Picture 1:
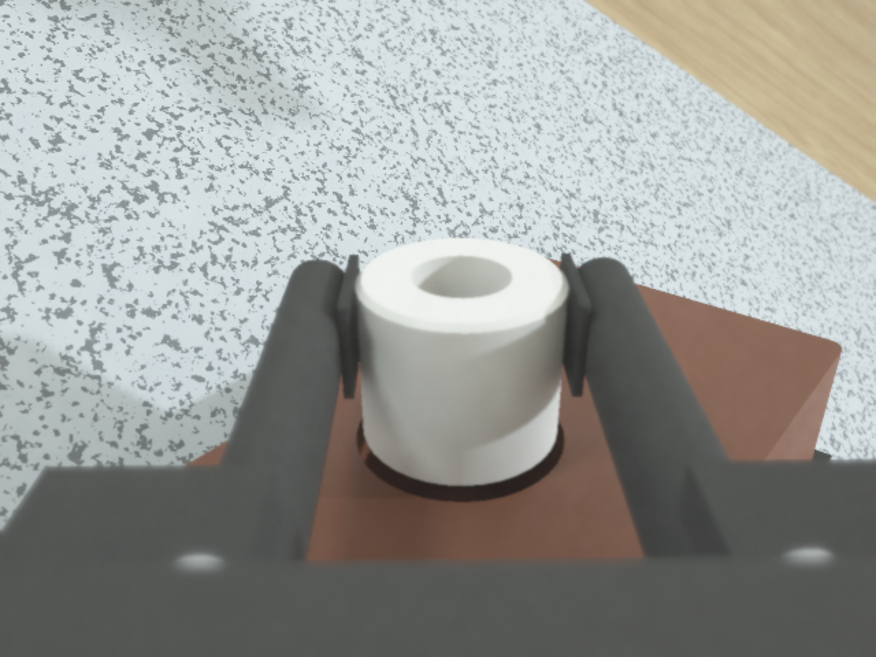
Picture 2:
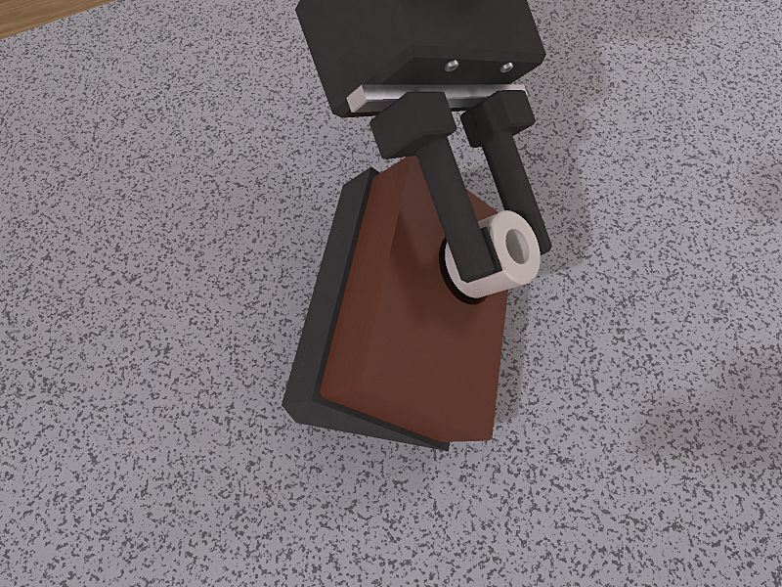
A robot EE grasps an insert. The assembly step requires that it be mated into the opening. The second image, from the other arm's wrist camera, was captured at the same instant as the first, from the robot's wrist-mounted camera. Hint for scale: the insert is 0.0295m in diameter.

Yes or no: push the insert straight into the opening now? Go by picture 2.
Yes. It's lined up and straight, so slide it straight in.

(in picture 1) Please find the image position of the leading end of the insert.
[459, 422]

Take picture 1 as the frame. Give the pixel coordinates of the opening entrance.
[460, 432]

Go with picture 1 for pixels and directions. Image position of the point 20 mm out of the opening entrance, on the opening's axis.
[460, 319]

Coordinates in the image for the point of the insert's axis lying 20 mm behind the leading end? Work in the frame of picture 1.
[461, 306]

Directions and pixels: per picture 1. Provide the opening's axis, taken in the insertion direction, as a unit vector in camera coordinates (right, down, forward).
[0.01, 0.88, 0.47]

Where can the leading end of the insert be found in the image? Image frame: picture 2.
[470, 263]

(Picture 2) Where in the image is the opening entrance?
[466, 267]

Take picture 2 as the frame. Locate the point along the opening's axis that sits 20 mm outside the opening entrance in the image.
[503, 254]

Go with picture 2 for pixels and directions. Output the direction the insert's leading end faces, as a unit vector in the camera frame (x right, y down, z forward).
[-0.62, 0.22, 0.75]

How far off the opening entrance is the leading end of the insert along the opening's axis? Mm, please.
2.6 mm

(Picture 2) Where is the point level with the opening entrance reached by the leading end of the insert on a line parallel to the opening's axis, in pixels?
[466, 265]

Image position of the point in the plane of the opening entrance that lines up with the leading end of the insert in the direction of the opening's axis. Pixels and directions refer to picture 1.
[459, 436]
